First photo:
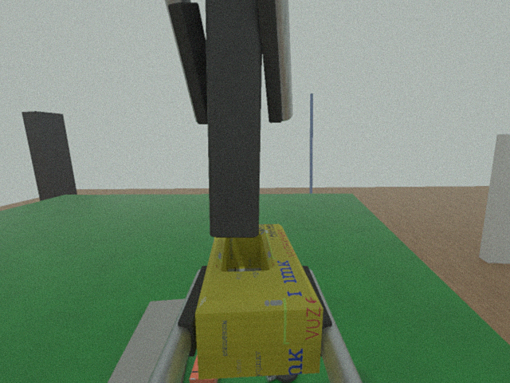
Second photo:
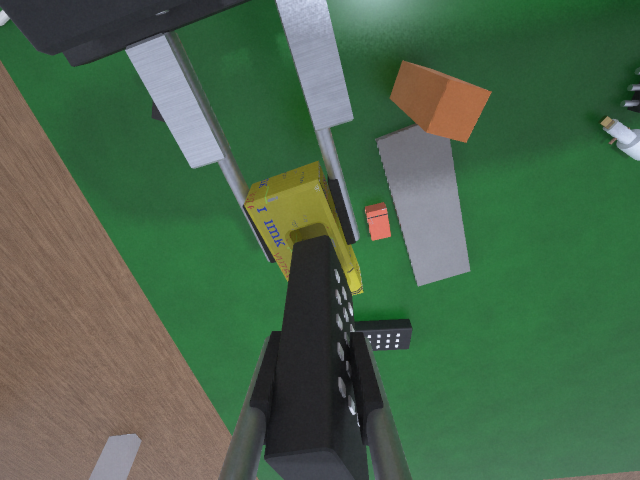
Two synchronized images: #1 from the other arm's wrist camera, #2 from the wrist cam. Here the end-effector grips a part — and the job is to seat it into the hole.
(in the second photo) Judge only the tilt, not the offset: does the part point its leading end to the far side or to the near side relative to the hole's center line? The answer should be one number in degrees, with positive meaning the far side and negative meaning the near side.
-1
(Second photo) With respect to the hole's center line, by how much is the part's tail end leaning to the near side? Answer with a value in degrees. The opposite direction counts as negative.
-1
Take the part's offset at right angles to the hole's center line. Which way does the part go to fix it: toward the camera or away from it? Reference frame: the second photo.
Away from the camera, 3.6 mm.
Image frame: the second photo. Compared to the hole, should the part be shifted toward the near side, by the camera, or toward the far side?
Toward the far side, 3.6 mm.
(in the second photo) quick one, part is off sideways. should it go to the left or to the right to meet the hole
to the left
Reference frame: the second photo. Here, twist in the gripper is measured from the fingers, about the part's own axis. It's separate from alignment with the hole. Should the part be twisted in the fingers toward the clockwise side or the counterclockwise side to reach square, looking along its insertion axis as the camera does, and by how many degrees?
the clockwise side, 19 degrees
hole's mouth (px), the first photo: (244, 245)
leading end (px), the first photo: (236, 220)
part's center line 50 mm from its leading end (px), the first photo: (236, 96)
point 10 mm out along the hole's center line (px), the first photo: (244, 224)
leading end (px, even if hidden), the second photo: (324, 271)
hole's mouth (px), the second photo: (319, 261)
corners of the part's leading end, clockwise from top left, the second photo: (292, 243), (327, 234), (351, 296), (321, 303)
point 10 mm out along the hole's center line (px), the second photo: (319, 274)
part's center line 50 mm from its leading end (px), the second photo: (323, 366)
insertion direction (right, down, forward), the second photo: [0.00, -0.57, 0.82]
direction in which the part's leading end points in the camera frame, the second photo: [0.01, -0.58, 0.81]
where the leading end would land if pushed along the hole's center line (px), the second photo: (324, 255)
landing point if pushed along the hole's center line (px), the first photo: (236, 248)
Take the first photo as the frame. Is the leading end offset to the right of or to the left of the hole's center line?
left
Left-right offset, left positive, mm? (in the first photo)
3.3 mm
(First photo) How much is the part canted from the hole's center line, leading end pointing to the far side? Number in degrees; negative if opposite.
0
